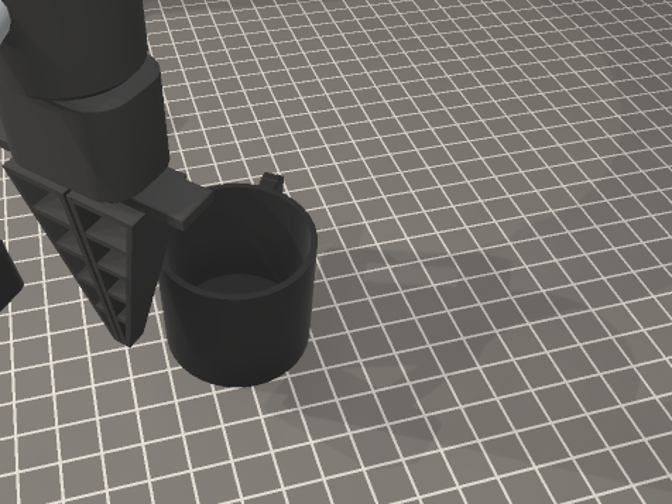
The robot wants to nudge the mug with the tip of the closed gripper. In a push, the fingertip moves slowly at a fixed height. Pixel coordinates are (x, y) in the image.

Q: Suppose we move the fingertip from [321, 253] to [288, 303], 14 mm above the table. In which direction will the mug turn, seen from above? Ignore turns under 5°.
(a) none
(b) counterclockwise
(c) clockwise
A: c
